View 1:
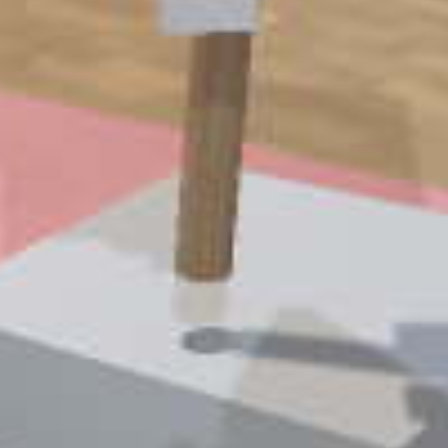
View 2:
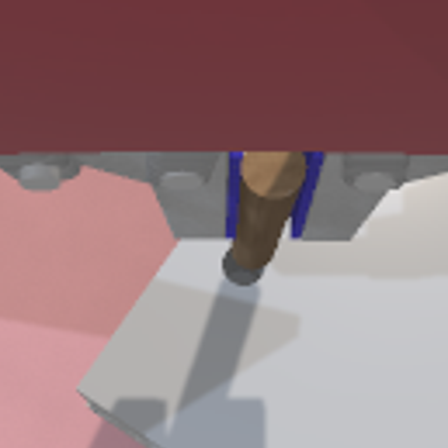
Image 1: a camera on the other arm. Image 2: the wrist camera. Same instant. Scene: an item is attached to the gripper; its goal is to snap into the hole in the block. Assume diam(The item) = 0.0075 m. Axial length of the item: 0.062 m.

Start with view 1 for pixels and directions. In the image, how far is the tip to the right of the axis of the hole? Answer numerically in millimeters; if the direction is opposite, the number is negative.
-0.4
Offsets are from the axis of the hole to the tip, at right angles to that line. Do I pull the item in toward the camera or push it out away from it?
Pull it in toward the camera, 1.3 mm.
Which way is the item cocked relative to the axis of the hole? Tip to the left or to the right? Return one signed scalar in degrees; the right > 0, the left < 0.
-7
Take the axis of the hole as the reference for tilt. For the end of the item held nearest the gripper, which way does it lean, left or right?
right
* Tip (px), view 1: [203, 270]
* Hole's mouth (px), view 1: [209, 340]
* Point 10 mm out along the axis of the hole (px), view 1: [206, 270]
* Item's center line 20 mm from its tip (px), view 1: [214, 124]
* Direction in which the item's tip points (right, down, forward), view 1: [-0.09, 0.90, 0.43]
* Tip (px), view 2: [252, 248]
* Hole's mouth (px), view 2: [243, 265]
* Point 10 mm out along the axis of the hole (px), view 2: [245, 250]
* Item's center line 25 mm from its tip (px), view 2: [259, 222]
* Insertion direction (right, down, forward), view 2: [0.00, 0.14, 0.99]
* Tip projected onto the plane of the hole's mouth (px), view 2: [250, 262]
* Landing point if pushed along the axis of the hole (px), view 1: [206, 336]
